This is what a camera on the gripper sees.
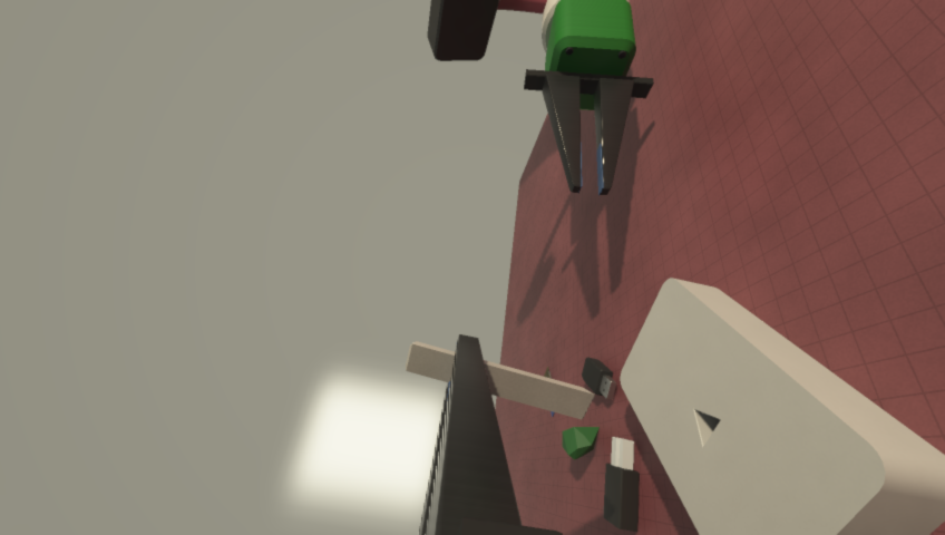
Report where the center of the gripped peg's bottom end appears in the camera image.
(588, 400)
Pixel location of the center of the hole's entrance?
(705, 424)
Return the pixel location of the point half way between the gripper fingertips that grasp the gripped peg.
(462, 357)
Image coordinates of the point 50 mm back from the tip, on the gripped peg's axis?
(461, 365)
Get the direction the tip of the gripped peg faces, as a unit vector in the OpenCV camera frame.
[0.96, 0.27, 0.01]
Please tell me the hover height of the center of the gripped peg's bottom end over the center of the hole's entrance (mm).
44.0 mm
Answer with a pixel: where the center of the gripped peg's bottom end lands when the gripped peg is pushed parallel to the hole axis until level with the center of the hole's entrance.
(695, 420)
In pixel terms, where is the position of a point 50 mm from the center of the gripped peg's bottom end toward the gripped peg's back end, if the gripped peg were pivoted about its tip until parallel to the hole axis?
(459, 376)
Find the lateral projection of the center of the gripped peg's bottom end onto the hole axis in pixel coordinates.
(594, 404)
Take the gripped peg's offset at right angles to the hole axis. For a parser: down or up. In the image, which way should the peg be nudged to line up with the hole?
down
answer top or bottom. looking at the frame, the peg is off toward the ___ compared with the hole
top
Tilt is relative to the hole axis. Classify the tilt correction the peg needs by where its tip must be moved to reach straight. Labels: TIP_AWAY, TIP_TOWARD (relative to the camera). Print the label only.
TIP_AWAY
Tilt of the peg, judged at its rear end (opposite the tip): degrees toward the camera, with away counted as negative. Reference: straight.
-3°
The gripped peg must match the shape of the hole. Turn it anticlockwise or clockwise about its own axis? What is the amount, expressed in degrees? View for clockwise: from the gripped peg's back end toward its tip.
0°
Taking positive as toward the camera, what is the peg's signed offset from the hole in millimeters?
-5.2 mm
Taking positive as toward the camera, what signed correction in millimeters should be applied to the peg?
+5.2 mm
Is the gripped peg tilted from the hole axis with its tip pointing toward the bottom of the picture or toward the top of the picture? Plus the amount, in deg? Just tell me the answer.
down, 5°
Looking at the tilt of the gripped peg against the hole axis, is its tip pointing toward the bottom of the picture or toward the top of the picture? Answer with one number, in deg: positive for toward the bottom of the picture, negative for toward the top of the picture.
5
